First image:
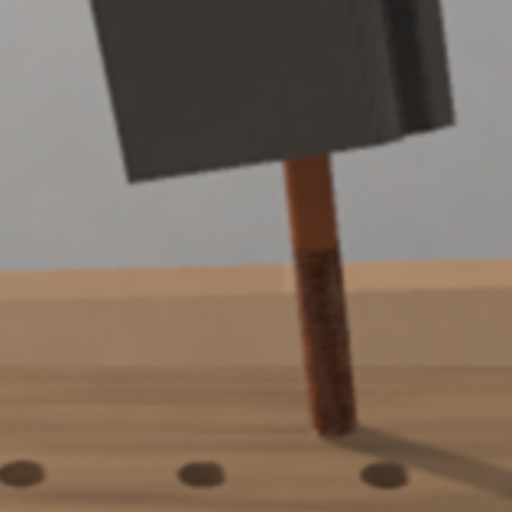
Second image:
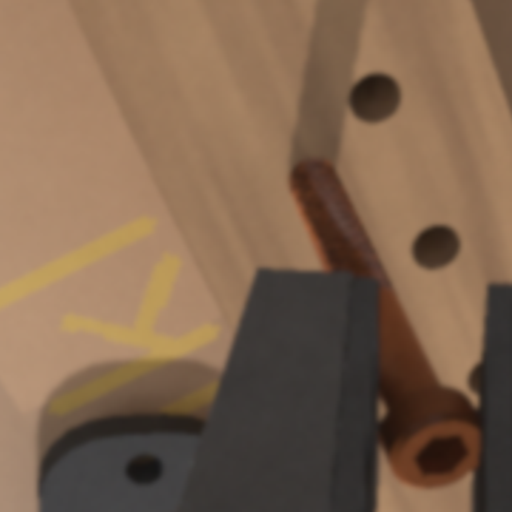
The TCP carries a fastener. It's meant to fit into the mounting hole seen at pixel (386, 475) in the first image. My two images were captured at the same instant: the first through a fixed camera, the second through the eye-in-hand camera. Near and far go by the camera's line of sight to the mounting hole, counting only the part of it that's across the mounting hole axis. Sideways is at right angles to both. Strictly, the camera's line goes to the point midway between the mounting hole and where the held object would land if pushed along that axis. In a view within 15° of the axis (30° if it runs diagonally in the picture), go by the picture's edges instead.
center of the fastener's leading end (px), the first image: (334,427)
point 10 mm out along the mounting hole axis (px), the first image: (390,366)
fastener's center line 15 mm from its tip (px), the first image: (317,264)
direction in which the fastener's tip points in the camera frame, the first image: [0.15, 0.89, 0.43]
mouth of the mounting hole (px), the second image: (375,98)
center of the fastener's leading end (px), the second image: (311,177)
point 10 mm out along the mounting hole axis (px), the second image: (411,151)
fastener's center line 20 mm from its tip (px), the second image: (384,335)
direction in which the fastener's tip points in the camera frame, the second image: [-0.35, -0.41, 0.84]
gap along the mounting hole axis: 0.4 mm
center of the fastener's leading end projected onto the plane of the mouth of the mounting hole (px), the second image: (310,175)
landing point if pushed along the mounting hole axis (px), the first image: (334,431)
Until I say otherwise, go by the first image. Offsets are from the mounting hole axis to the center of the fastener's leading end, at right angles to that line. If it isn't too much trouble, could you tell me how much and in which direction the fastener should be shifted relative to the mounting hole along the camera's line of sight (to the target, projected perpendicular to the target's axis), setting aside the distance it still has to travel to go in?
6.6 mm toward the camera
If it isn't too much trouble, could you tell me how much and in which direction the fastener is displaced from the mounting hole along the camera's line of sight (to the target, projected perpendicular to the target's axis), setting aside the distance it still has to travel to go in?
6.6 mm away from the camera
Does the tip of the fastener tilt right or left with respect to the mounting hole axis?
right
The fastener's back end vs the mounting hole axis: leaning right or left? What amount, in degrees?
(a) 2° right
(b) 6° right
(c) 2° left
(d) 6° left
d
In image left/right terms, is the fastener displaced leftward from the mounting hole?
Yes
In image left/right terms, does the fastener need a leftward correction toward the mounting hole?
No
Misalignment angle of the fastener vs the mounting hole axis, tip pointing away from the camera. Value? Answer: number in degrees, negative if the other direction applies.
-1
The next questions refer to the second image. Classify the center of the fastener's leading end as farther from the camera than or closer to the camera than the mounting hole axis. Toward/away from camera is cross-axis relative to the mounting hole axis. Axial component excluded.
farther
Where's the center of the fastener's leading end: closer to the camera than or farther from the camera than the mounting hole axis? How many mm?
3.0 mm farther
